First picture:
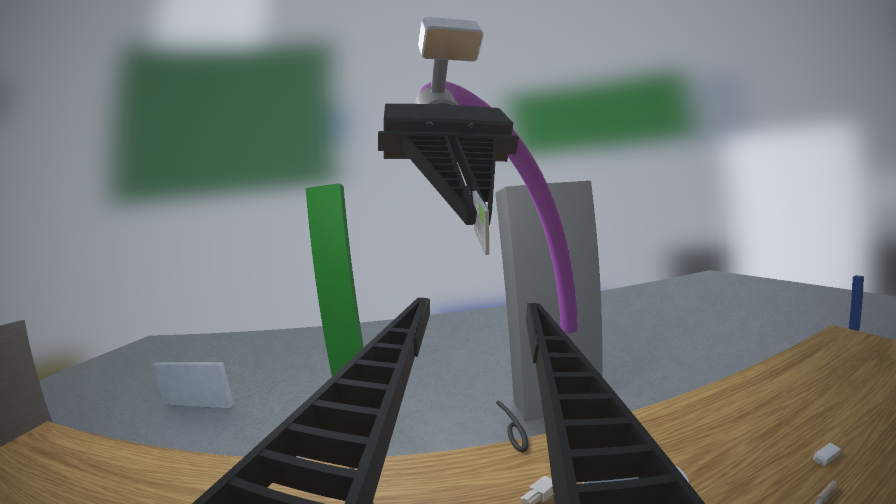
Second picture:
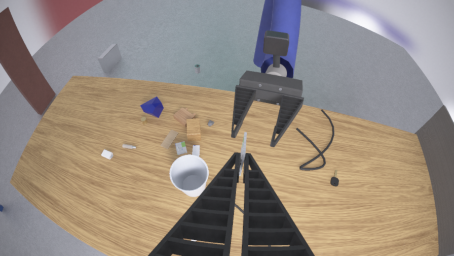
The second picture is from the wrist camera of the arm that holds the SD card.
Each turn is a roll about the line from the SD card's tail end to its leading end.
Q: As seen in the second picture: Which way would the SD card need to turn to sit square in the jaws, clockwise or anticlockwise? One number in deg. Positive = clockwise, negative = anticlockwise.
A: -7
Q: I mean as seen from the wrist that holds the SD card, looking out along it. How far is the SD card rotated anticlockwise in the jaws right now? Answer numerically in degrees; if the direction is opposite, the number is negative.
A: -7
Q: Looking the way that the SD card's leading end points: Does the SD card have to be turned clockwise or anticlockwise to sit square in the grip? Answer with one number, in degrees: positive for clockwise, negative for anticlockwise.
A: -7
